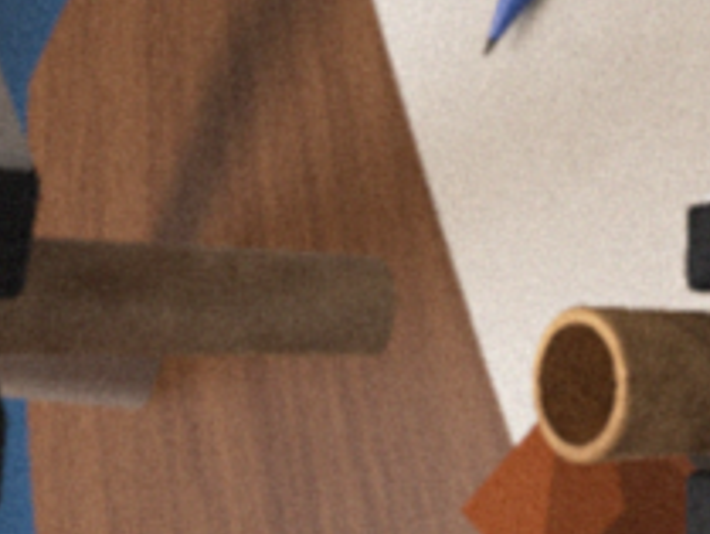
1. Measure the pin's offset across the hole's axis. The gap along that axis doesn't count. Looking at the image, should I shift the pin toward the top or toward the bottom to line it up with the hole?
Shift it toward the bottom of the image.
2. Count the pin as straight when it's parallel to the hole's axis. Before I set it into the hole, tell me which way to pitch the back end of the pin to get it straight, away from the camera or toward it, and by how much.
Toward the camera by 4°
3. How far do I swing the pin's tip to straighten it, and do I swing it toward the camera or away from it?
4°, away from the camera
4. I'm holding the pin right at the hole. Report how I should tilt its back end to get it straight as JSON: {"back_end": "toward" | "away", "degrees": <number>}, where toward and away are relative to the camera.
{"back_end": "toward", "degrees": 4}
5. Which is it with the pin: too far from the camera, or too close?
Too far from the camera, 3 mm.
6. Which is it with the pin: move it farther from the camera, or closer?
Move it closer to the camera, 3 mm.
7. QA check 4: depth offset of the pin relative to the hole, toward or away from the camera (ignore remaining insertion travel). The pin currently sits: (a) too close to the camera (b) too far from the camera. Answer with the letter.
b
